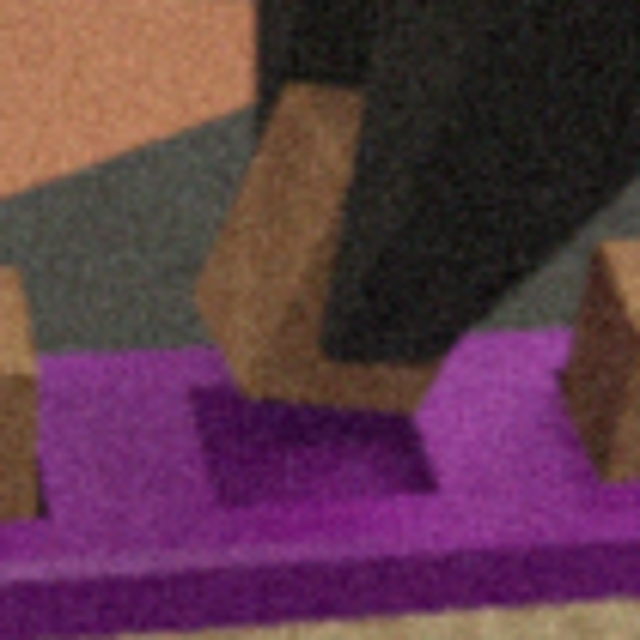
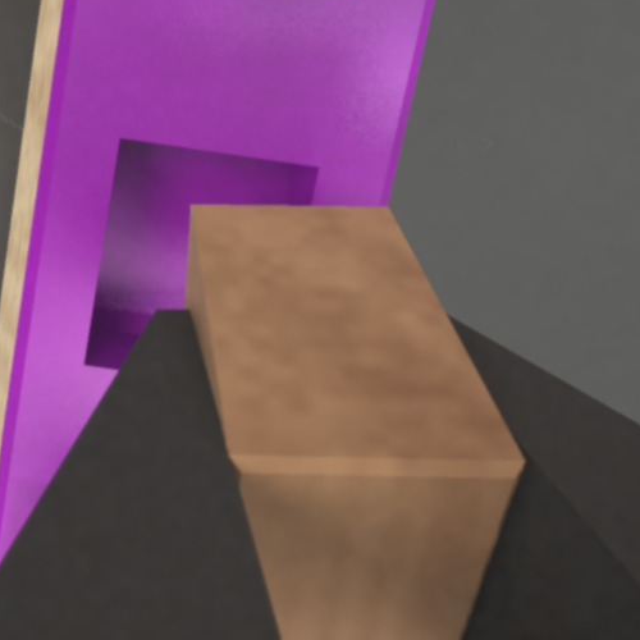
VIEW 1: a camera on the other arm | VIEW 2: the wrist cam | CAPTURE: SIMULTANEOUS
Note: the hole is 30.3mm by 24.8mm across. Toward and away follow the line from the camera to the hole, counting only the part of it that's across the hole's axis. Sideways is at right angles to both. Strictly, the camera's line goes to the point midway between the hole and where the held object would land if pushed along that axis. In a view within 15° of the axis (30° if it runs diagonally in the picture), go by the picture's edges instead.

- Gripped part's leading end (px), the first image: [303, 359]
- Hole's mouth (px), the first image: [311, 439]
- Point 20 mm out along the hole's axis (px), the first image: [328, 321]
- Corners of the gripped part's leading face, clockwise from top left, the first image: [197, 304], [356, 323], [408, 413], [245, 397]
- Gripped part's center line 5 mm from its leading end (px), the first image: [317, 330]
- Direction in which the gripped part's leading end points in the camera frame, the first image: [-0.37, 0.72, 0.58]
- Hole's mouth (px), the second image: [198, 268]
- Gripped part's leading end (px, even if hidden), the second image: [275, 298]
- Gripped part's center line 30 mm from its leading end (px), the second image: [335, 523]
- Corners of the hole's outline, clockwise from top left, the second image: [119, 137], [319, 167], [272, 392], [83, 365]
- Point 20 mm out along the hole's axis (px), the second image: [222, 336]
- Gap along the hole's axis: 7.3 mm
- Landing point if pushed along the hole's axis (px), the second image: [262, 276]
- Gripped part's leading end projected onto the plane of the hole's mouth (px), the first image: [297, 400]
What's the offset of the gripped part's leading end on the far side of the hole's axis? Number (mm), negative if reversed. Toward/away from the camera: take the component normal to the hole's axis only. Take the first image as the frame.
7.8
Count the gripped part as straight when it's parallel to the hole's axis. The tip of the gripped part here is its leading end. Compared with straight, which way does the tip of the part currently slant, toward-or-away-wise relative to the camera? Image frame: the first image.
Toward the camera
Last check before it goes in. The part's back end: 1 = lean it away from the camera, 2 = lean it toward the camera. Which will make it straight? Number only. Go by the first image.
2
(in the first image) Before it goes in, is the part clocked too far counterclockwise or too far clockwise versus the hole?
counterclockwise
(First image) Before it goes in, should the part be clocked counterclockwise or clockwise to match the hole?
clockwise
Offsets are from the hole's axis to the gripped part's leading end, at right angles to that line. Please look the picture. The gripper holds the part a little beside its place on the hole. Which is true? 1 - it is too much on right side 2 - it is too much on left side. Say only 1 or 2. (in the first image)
2
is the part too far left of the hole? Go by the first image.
yes
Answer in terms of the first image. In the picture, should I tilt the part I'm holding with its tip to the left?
No
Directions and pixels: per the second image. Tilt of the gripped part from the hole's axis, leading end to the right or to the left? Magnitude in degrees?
Right, 8 degrees
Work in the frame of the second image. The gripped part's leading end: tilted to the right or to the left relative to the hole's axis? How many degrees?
Right, 8 degrees
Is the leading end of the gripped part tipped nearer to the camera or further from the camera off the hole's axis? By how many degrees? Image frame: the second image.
Nearer, 15 degrees
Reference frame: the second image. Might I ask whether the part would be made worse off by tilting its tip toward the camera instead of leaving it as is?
Yes
